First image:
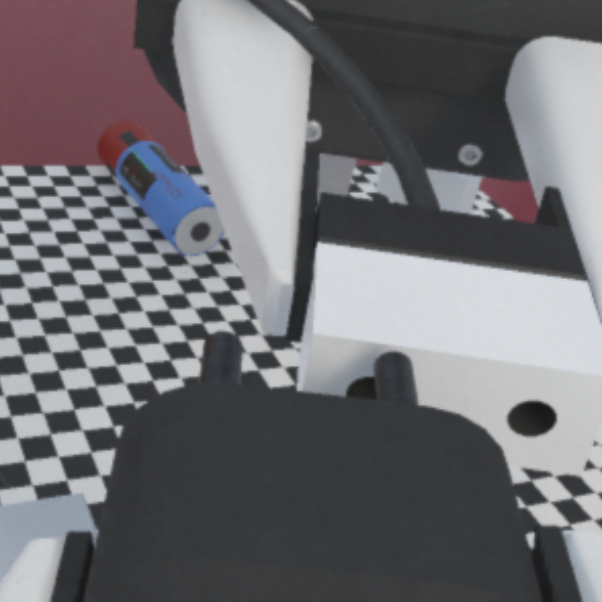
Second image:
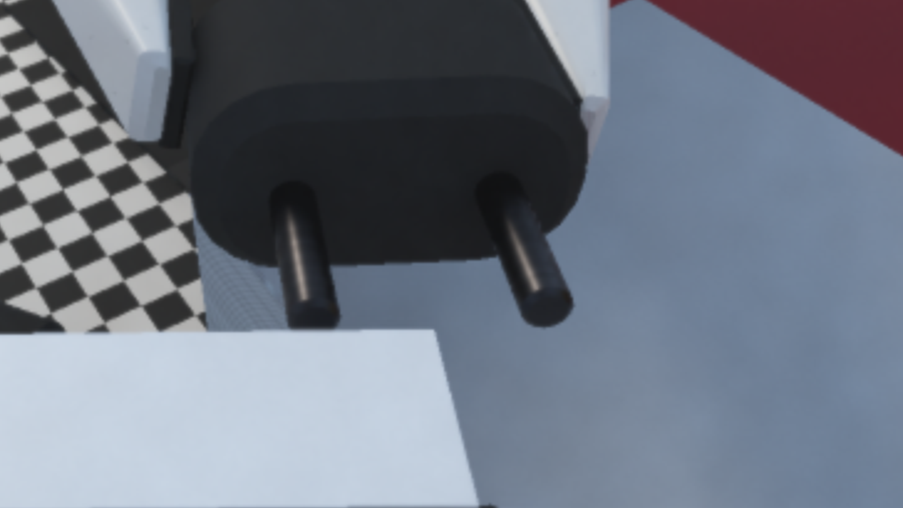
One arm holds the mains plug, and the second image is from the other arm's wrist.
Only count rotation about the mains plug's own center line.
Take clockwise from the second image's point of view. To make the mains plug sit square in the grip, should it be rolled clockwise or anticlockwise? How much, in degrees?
clockwise, 10°
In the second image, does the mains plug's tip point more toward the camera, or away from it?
toward
